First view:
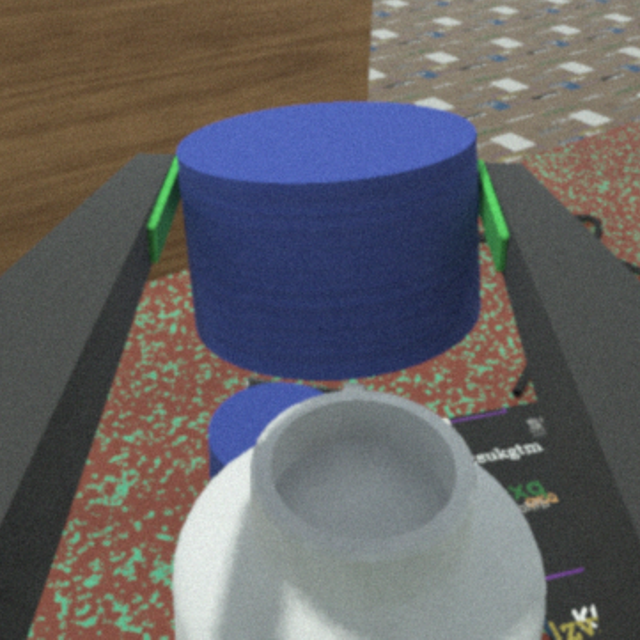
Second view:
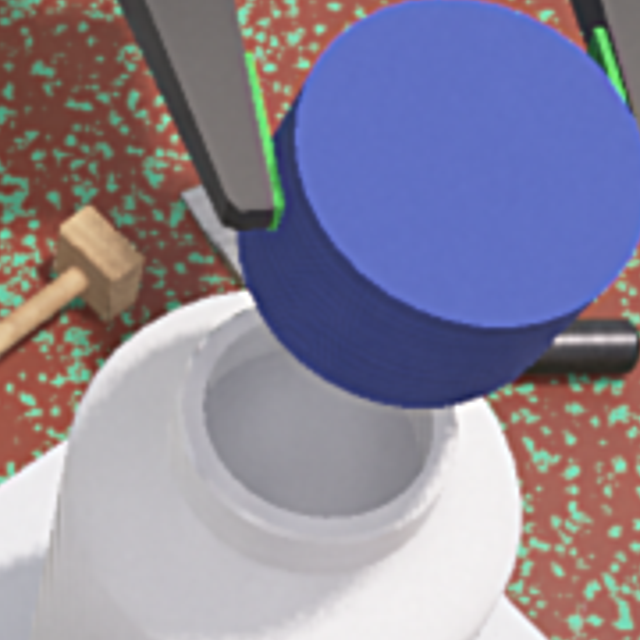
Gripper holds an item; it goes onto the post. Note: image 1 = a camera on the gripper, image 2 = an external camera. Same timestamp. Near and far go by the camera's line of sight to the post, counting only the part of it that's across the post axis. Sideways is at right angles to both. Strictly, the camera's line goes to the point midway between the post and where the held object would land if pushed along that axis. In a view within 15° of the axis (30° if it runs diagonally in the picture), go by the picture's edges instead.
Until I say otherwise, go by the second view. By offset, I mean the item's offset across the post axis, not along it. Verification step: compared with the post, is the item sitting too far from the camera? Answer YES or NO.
YES
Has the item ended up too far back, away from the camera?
Yes
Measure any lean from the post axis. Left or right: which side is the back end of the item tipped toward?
Right
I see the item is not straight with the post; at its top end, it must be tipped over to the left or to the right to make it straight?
It must be tipped to the left.
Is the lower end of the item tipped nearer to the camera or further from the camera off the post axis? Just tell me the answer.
further
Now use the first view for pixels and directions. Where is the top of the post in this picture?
[363, 463]
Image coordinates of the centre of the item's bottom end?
[337, 307]
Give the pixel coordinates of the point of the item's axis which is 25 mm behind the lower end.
[326, 145]
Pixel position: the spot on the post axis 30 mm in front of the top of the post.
[370, 313]
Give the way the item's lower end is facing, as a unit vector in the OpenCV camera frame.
[0.06, 0.97, 0.24]
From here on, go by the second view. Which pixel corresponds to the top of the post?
[318, 414]
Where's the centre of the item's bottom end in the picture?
[400, 251]
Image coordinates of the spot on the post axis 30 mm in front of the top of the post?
[360, 298]
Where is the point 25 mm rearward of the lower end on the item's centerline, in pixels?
[469, 163]
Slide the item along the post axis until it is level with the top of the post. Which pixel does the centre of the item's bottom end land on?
[350, 384]
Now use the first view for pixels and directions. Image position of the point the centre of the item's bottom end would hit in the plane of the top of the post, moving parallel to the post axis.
[332, 480]
